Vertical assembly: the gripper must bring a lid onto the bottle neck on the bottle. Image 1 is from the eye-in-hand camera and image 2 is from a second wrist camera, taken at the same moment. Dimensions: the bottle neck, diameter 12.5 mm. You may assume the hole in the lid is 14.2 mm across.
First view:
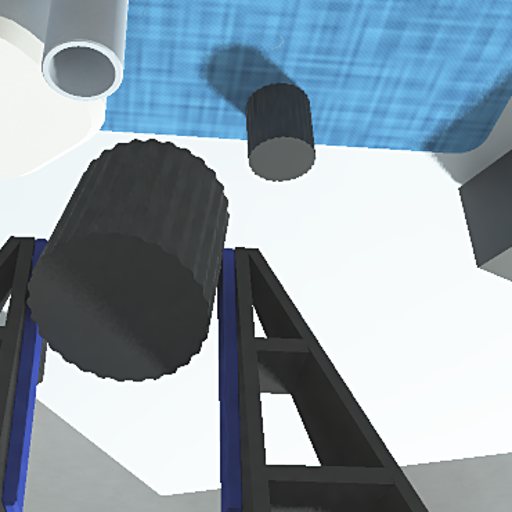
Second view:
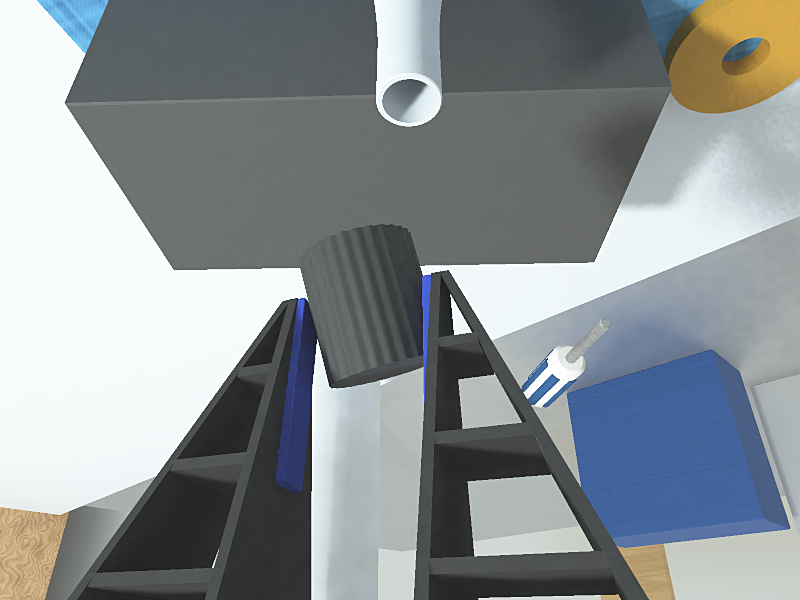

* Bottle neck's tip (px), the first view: [82, 72]
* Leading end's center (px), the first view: [152, 209]
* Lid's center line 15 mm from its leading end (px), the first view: [130, 274]
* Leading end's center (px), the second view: [355, 249]
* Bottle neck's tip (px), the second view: [409, 101]
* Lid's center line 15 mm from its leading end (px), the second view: [377, 331]
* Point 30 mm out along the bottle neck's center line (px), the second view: [410, 228]
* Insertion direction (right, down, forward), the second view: [0.00, -0.86, 0.51]
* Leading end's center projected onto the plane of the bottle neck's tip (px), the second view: [361, 131]
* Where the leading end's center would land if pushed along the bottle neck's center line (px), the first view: [158, 57]

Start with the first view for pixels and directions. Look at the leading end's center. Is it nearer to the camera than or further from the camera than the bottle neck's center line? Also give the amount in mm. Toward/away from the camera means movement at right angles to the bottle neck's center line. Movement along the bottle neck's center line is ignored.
4 mm nearer

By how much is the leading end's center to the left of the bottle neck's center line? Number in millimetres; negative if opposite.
-11

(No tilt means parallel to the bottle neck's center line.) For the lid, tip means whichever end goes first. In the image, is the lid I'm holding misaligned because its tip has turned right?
Yes

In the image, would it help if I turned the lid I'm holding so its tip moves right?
No

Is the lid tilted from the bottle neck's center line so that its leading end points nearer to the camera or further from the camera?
Further

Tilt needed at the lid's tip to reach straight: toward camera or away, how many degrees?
Toward, 21°
